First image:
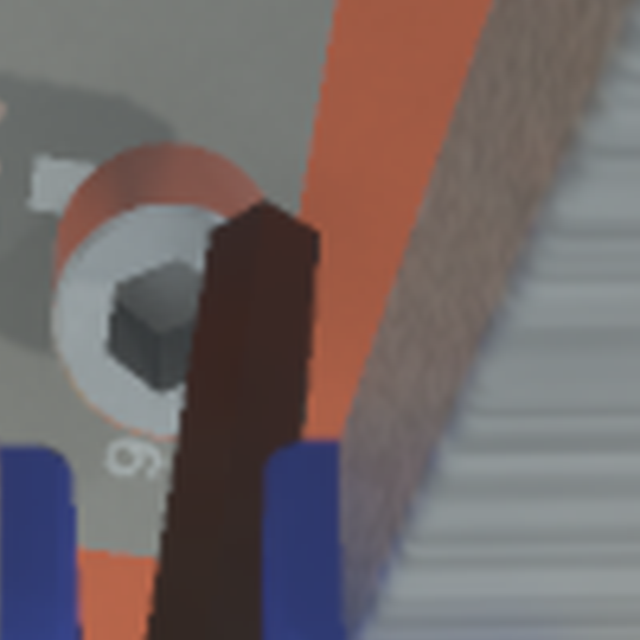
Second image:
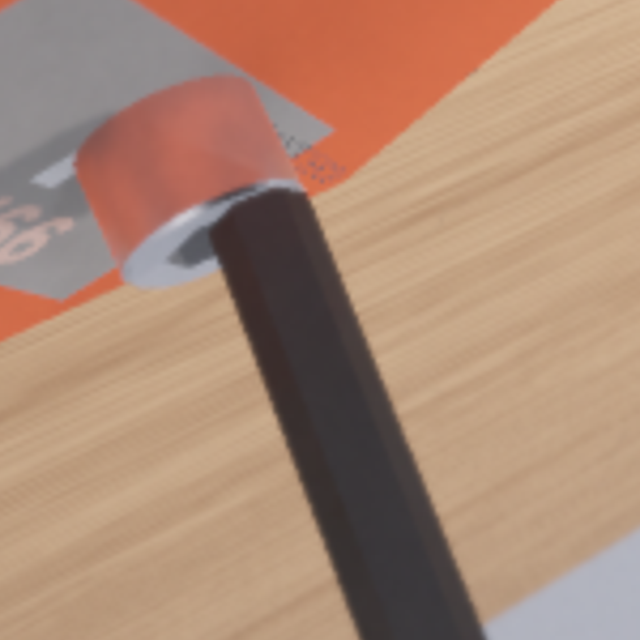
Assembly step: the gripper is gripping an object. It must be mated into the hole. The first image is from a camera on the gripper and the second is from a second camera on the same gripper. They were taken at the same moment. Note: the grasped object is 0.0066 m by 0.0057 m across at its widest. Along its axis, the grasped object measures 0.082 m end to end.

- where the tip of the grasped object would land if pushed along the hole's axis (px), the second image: x=247, y=190
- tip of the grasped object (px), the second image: x=255, y=207
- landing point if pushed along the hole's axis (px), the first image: x=263, y=250
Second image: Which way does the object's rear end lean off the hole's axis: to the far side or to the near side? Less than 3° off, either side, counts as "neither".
neither
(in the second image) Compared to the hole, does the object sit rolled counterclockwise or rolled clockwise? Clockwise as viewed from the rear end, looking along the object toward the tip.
counterclockwise
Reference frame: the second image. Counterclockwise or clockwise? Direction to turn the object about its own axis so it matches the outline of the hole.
clockwise
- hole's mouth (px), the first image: x=169, y=327
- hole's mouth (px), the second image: x=218, y=238
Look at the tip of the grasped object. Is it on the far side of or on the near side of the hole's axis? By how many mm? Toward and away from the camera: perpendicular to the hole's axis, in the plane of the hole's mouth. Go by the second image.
5.7 mm to the near side
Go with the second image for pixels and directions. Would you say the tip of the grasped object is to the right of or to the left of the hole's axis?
right
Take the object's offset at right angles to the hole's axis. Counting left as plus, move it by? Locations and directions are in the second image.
2.9 mm
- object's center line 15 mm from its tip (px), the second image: x=340, y=424
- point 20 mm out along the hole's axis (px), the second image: x=347, y=509
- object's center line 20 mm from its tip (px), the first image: x=244, y=422
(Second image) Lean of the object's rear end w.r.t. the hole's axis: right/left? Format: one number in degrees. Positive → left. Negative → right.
4.3
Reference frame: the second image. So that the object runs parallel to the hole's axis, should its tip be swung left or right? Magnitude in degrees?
4.3° left
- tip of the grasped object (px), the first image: x=264, y=260
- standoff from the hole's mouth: 1.3 mm
